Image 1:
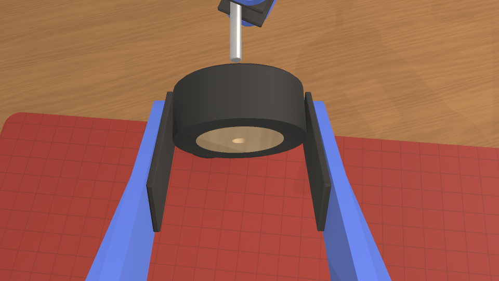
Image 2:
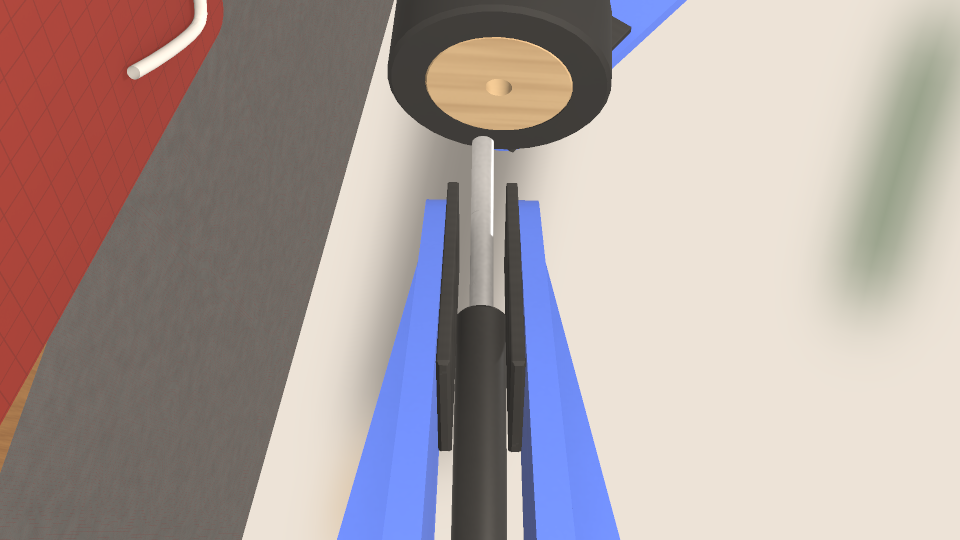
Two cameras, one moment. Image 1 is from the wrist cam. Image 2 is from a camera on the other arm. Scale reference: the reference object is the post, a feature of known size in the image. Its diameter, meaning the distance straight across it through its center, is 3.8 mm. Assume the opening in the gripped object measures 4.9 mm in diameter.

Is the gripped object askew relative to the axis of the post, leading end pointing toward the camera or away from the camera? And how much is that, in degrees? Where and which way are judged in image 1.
3 deg away

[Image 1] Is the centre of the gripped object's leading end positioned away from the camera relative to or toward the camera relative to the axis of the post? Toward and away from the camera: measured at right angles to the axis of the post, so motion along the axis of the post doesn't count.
Toward

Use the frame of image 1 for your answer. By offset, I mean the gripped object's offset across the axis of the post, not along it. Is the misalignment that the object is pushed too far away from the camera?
No

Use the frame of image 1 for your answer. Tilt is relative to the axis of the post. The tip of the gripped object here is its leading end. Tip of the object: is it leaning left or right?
Left.

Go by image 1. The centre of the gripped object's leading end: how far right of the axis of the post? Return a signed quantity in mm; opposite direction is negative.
1

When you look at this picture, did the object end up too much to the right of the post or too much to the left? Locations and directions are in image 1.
right
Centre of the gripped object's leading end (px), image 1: (238, 90)
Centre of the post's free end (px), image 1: (235, 60)
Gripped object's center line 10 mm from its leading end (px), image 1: (239, 120)
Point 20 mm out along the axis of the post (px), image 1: (235, 118)
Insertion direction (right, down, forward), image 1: [-0.01, -0.97, 0.25]
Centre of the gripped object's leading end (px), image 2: (498, 87)
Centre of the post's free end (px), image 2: (483, 141)
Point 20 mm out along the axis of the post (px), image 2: (483, 55)
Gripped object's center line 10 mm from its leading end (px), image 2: (501, 44)
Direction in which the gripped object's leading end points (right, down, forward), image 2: [-0.06, 0.89, -0.46]
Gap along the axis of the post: 12 mm
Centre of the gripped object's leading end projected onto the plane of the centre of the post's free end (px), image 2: (498, 138)
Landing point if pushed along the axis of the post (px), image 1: (238, 56)

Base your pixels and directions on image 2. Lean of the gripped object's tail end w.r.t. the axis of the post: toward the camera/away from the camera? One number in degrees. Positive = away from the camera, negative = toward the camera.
-2

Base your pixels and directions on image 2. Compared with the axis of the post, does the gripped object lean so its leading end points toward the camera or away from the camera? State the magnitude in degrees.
2 deg away
